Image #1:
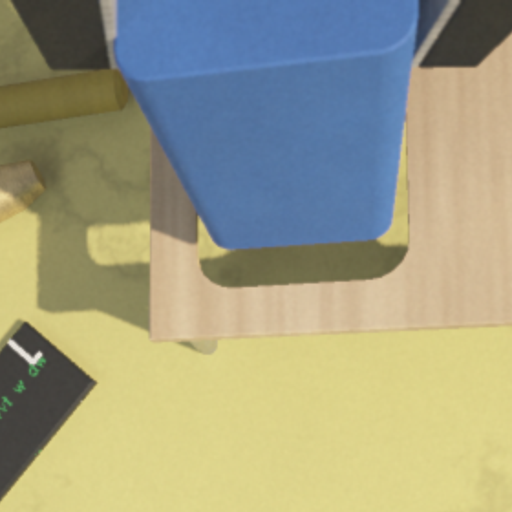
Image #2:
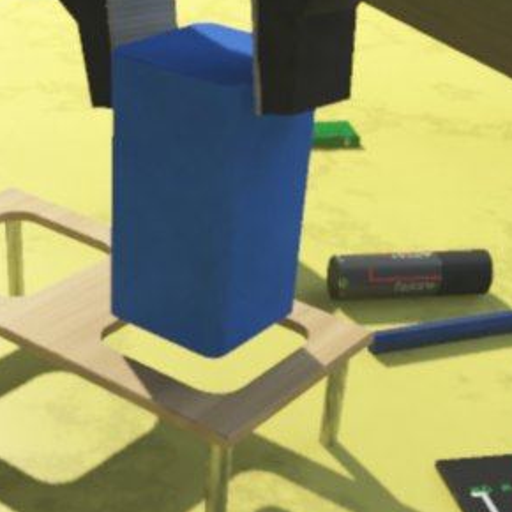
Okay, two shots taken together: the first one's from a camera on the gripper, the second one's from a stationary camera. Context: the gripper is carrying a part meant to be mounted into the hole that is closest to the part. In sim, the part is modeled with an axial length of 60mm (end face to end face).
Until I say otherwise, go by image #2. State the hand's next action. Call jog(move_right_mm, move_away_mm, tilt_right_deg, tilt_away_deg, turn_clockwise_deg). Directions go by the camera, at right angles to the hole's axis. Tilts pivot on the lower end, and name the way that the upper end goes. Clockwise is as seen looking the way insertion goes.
jog(1.2, 1.1, 0, 0, 0)
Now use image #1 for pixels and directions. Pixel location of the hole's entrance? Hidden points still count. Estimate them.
(298, 181)
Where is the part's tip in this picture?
(297, 157)
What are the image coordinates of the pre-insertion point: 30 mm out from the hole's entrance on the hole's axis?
(284, 102)
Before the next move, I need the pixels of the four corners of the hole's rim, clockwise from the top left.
(195, 91), (405, 68), (410, 277), (195, 290)
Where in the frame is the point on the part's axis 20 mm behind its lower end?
(288, 103)
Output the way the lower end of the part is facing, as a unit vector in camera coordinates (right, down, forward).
[0.21, 0.08, 0.97]
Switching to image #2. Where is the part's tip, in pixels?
(202, 311)
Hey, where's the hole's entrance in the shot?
(205, 334)
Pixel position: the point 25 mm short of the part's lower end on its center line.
(208, 212)
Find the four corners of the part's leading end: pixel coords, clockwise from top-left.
(102, 312), (190, 265), (299, 309), (215, 363)
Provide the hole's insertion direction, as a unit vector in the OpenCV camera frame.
[-0.04, 0.82, 0.57]
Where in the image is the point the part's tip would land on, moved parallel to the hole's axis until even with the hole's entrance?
(200, 336)
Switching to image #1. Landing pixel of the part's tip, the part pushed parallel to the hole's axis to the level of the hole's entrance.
(300, 172)
